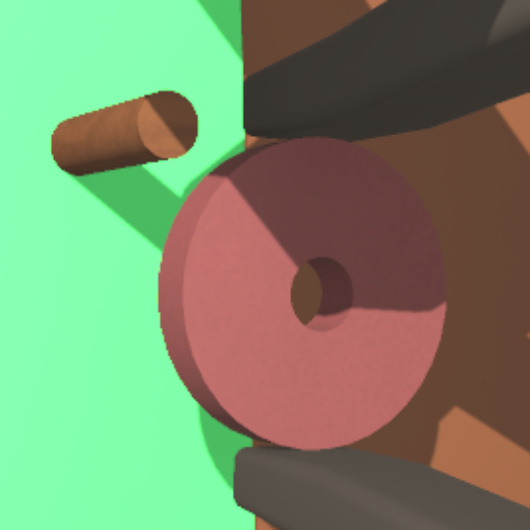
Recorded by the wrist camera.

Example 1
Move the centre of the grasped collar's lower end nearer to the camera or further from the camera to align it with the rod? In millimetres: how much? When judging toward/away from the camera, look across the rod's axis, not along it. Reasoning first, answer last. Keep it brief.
Leading end at (291, 293), rod at (168, 124)
Gap along the axis ≈ 0.1 mm
Pushed straight on, it lands at (291, 293)
Its miss has a component of 106.3 px further from the camera
Scale that way ≈ 7.89 px/mm
Offset = 106.3 / 7.89 = 13.5 mm
Answer: Nearer, 13.5 mm
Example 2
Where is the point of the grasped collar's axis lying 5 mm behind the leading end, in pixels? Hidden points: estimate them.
(315, 294)
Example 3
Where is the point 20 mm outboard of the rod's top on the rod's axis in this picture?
(262, 101)
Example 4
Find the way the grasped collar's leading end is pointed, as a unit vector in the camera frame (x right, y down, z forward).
[-0.47, -0.04, 0.88]
